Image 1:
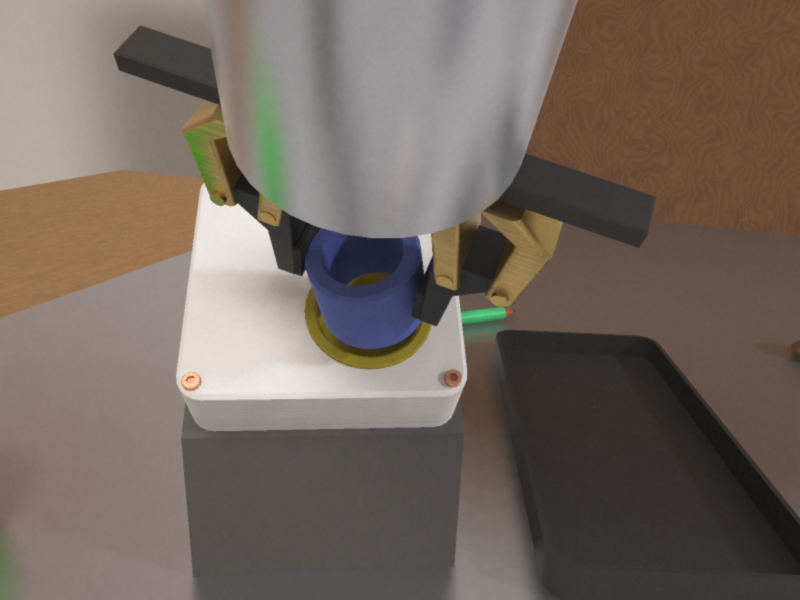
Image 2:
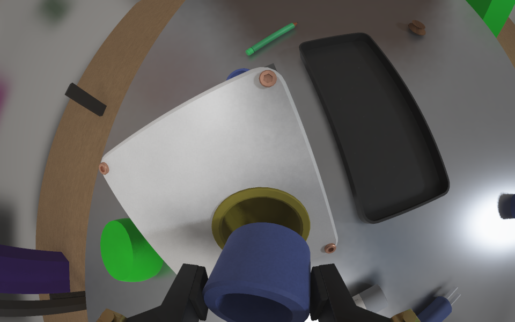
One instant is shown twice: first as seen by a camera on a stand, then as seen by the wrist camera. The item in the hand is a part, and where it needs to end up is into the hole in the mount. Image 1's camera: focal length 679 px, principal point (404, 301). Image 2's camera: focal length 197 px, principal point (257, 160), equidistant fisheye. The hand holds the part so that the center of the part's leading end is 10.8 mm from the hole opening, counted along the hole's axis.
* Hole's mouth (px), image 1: (369, 309)
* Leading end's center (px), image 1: (374, 302)
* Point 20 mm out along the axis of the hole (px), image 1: (372, 277)
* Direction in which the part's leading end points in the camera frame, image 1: [0.10, 0.56, 0.83]
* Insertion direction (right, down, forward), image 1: [-0.09, 0.51, 0.85]
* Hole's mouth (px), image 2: (261, 232)
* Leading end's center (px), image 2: (267, 255)
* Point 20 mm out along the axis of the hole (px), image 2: (261, 267)
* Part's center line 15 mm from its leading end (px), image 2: (260, 284)
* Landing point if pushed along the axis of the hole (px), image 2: (266, 238)
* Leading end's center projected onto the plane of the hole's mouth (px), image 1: (372, 319)
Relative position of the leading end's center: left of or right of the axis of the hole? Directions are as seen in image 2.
Right
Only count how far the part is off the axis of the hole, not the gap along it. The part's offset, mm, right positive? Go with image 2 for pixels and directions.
2.3 mm
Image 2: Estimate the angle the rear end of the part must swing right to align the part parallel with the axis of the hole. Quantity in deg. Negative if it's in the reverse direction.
11.0
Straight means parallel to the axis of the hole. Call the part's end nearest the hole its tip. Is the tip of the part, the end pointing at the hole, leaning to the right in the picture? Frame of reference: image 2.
Yes
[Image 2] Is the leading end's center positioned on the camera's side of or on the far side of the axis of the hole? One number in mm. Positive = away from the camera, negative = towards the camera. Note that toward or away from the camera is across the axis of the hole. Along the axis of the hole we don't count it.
3.3
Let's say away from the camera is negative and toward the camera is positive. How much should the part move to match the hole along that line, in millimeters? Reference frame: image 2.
+3.3 mm
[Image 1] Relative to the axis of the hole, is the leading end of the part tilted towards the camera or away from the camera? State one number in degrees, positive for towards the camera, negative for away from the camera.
2.5
